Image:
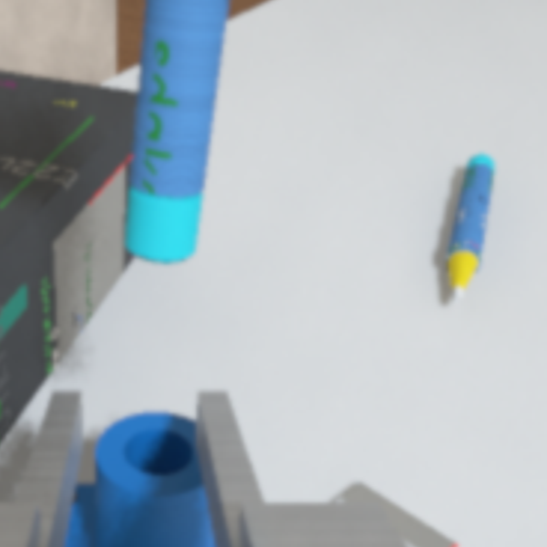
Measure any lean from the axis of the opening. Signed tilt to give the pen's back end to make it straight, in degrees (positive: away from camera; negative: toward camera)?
-8.2°
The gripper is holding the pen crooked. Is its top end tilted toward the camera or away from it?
away
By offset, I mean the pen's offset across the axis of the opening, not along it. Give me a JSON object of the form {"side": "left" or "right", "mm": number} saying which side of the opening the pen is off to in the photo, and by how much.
{"side": "left", "mm": 1}
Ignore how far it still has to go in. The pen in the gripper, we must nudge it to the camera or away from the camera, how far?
Away from the camera, 4 mm.
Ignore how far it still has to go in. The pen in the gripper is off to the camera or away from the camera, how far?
To the camera, 4 mm.
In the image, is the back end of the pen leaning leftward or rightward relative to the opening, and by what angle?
Rightward, 3.6°
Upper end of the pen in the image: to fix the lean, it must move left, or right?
left
